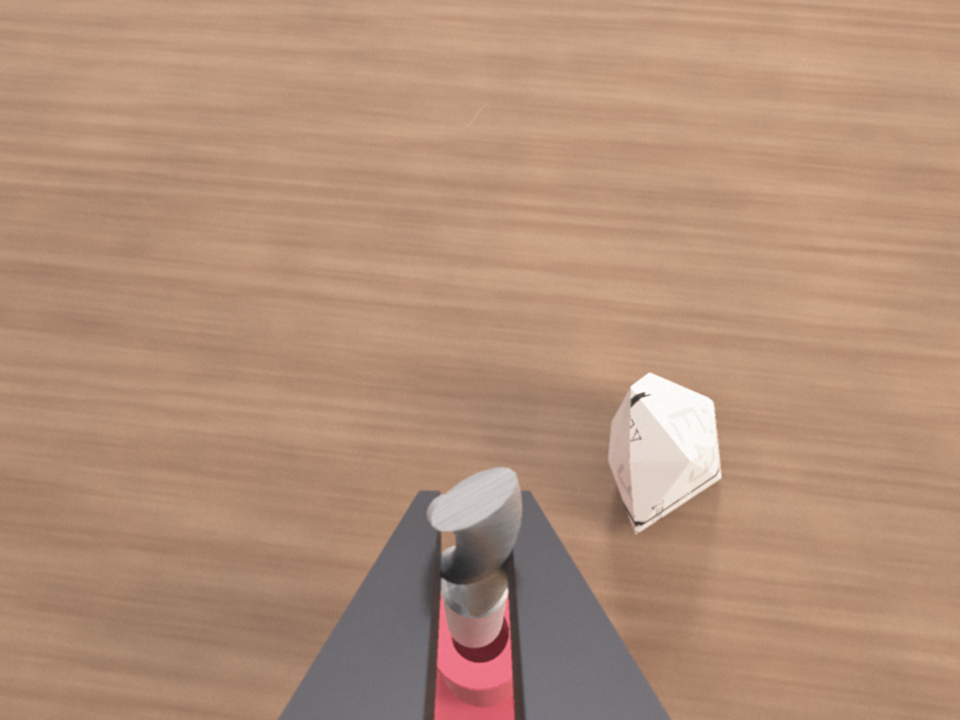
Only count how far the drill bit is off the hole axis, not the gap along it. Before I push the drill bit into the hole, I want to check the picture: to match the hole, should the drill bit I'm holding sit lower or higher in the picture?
higher

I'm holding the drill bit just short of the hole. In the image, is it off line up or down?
down

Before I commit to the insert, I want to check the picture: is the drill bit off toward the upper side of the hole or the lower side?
It's off toward the lower side in the picture.
